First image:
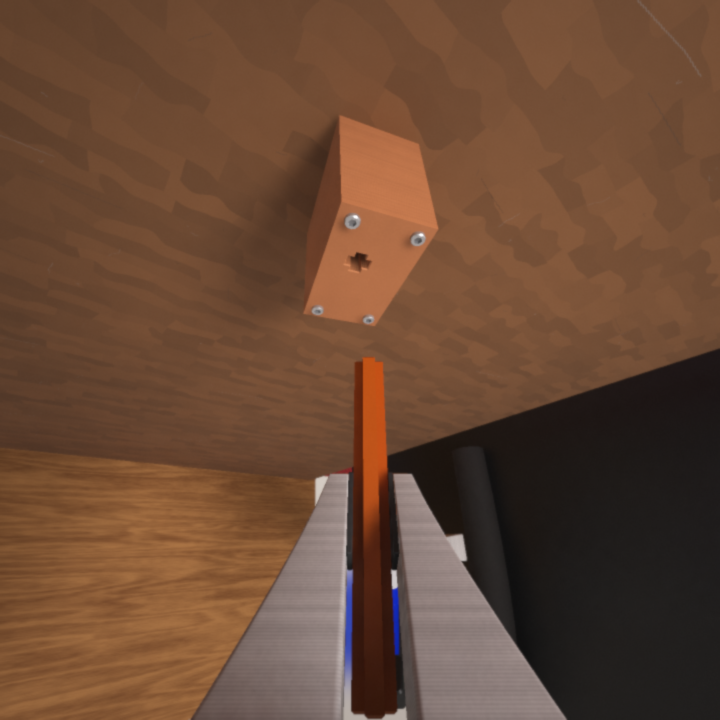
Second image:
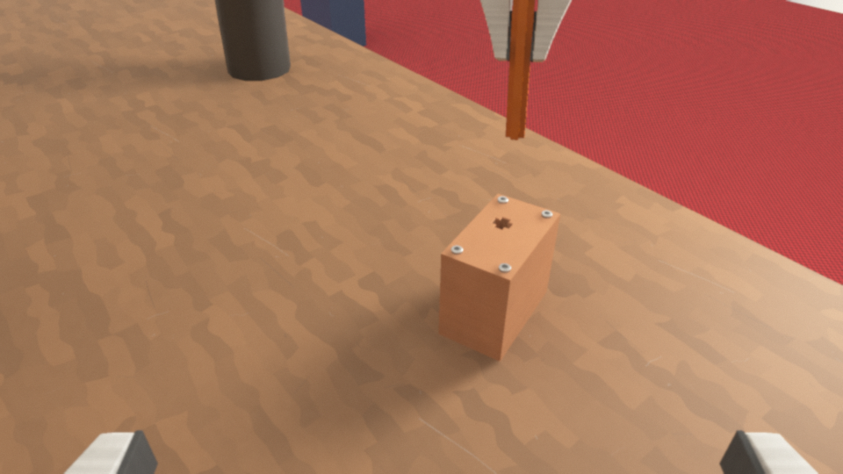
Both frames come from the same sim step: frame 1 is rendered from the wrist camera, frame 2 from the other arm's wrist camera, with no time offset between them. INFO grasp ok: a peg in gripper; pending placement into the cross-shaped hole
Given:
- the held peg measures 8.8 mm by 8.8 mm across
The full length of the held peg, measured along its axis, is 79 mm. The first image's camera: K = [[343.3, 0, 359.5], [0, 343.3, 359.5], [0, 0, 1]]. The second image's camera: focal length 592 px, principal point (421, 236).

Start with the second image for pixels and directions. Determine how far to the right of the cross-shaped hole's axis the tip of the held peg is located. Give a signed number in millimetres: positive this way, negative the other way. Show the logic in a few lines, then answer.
Tip at (515, 136), cross-shaped hole at (502, 223)
Gap along the axis ≈ 47.3 mm
Pushed straight in, it lands at (505, 219)
Its miss has a component of 3.3 px right
Scale that way ≈ 1.98 px/mm
Offset = 3.3 / 1.98 = 1.7 mm
Final answer: 1.7

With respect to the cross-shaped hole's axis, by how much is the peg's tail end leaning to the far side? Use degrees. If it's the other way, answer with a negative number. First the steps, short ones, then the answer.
Tip at (515, 136)
50 mm back along its center line: (522, 25)
If it were straight, that would be at (527, 28)
The difference has a component of 2.1 px to the far side
At about 0.77 px/mm, that's 2.1 / 0.77 = 2.7 mm
Its tail end leans asin(2.7 / 50) = 3° that way, so its tip points to the near side
Final answer: 3

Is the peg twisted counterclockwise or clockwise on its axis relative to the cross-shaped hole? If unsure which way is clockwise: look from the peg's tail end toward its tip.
counterclockwise

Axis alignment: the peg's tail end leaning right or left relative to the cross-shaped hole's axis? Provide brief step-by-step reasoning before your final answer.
Tip at (515, 136)
50 mm back along its center line: (522, 25)
If it were straight, that would be at (527, 28)
The difference has a component of 5.0 px left
At about 2.43 px/mm, that's 5.0 / 2.43 = 2.1 mm
Its tail end leans asin(2.1 / 50) = 2° that way, so its tip points right
Final answer: left

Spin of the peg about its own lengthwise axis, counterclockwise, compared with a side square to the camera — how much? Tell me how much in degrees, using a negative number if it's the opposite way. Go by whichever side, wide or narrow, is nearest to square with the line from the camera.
-3

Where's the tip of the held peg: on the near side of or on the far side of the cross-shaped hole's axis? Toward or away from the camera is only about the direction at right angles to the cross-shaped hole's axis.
far side

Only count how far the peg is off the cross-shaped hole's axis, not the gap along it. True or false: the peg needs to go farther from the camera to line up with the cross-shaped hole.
False
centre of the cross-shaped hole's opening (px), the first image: (357, 263)
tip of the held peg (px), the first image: (368, 363)
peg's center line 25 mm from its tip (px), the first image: (369, 440)
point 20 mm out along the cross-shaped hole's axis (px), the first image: (360, 303)
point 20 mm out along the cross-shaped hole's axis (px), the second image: (505, 189)
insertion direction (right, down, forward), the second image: [0.00, 0.80, 0.60]
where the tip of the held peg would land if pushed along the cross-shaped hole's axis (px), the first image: (361, 256)
